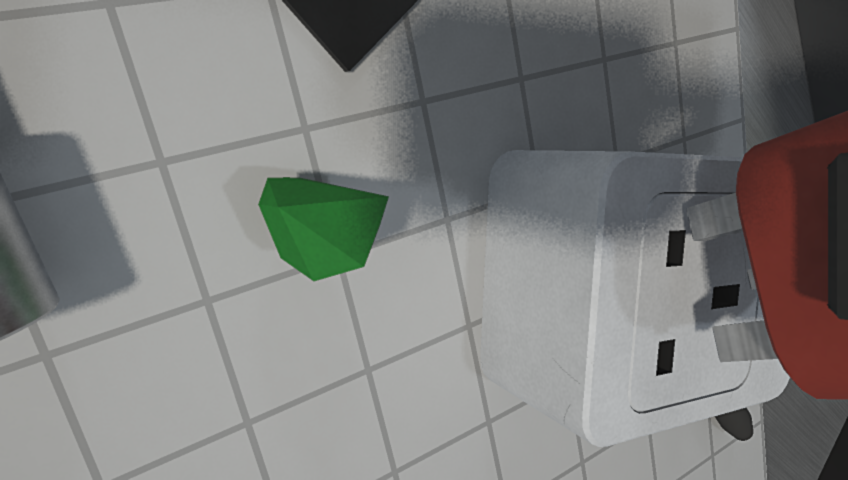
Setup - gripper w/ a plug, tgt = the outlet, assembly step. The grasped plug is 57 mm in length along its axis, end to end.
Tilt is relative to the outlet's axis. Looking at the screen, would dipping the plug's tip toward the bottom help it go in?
No
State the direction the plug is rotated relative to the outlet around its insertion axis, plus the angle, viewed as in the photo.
clockwise, 1.8°
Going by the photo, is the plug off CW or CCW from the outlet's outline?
It's off 1.8° CW.
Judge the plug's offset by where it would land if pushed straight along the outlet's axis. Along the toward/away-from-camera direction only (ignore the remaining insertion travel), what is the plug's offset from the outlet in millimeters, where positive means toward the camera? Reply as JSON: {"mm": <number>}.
{"mm": 1.5}
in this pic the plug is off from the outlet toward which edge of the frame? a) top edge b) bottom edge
a
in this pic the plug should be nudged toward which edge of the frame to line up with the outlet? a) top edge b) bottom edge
b
